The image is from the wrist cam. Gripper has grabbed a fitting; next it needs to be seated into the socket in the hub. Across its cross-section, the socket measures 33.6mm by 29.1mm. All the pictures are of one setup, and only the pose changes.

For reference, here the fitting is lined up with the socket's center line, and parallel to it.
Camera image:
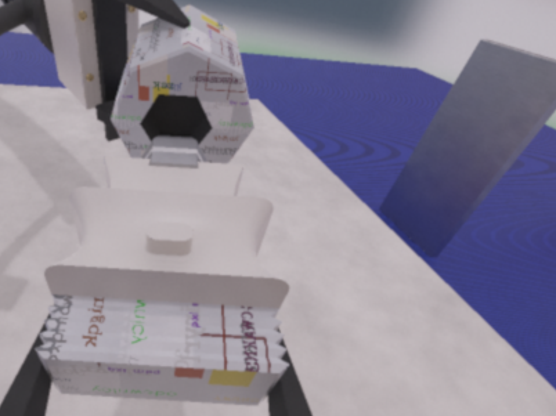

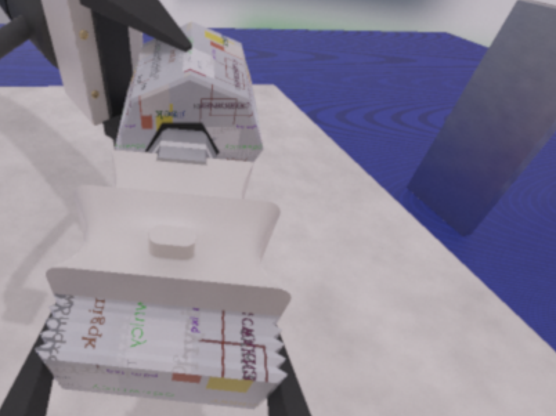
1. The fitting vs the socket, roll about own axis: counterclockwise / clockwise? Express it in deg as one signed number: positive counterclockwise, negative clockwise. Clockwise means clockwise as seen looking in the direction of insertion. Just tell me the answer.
-4
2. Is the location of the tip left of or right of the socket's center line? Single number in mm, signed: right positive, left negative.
+0.5
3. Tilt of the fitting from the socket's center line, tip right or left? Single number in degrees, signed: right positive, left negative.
+2
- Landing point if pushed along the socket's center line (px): (183, 134)

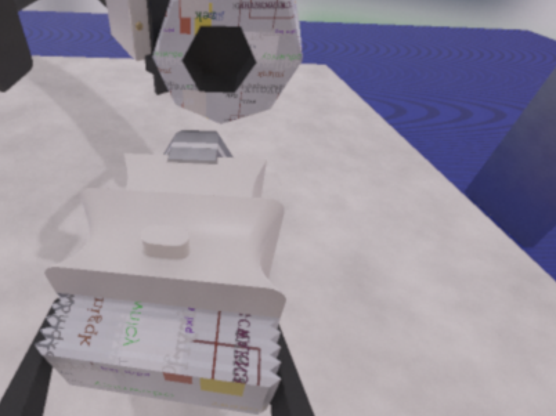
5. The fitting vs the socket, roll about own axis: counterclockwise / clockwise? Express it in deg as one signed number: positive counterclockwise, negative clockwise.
+2
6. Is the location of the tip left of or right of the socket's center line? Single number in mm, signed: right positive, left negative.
-0.3
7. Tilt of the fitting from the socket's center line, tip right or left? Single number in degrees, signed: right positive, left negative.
0
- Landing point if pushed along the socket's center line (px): (212, 92)

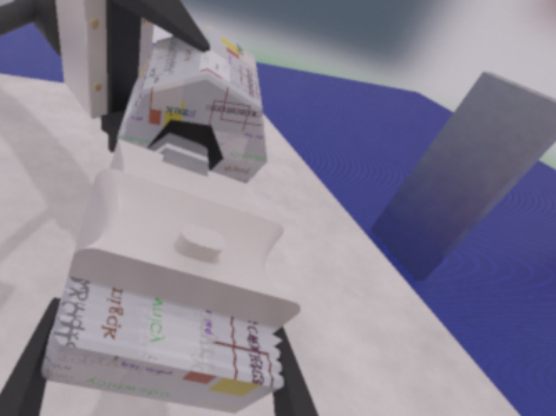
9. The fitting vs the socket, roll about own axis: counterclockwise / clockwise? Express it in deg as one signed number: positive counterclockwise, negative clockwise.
-14
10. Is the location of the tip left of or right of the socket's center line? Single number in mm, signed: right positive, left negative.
-4.2
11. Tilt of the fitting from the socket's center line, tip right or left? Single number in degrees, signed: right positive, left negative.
-3
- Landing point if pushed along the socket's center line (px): (176, 147)

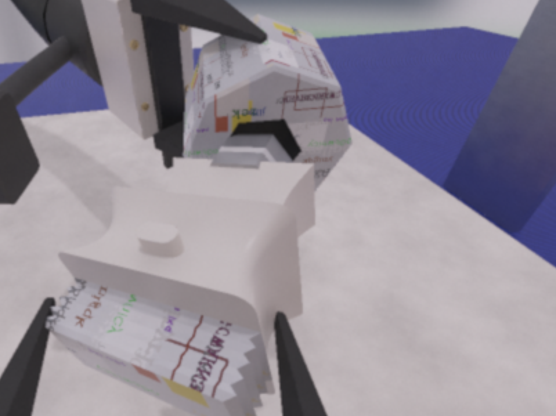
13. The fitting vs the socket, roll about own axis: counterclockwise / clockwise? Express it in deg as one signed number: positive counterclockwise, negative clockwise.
+11
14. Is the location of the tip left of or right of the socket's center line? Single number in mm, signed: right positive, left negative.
-0.3
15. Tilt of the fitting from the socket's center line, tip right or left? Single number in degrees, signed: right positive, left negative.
+25
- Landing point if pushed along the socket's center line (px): (256, 149)

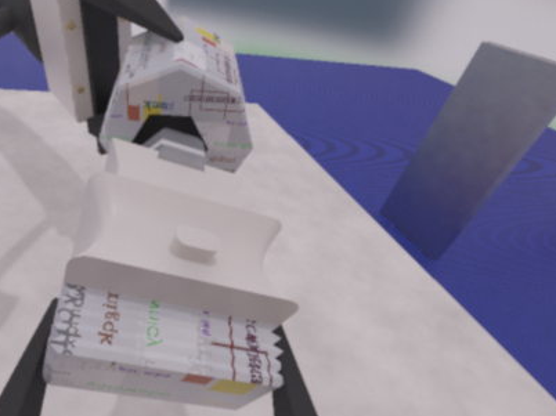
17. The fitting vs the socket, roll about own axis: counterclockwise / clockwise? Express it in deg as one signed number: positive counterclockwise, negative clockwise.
-16
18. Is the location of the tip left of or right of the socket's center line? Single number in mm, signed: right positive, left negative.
+1.4
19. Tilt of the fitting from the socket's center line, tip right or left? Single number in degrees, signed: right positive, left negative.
-1
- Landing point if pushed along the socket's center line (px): (172, 142)

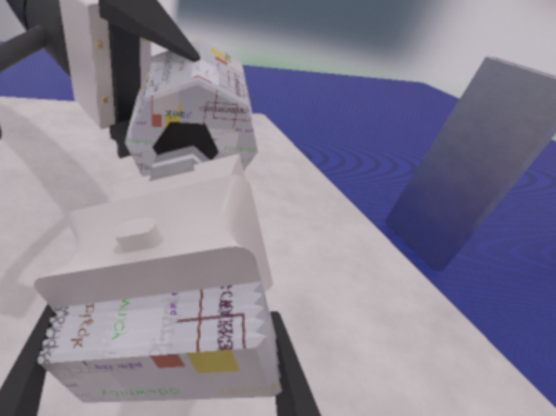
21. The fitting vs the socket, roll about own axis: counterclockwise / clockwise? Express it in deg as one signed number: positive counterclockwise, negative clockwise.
+22
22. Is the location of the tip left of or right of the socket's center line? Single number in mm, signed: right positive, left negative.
+1.0
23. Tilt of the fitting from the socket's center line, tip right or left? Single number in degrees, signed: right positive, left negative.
+3
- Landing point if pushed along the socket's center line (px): (188, 134)

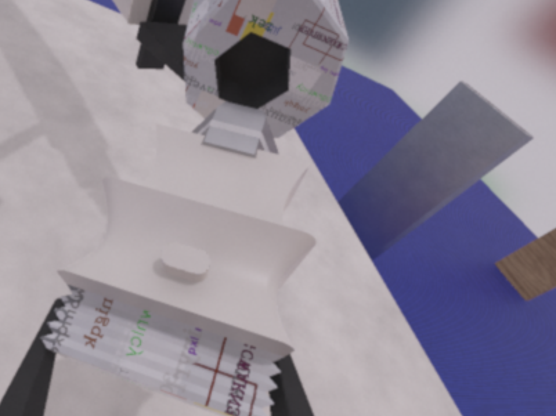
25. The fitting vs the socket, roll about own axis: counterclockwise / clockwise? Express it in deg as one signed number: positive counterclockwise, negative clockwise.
+16
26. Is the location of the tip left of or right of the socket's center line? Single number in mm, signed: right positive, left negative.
-4.2
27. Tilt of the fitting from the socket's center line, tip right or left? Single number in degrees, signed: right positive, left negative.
+12
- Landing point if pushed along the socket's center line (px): (241, 80)
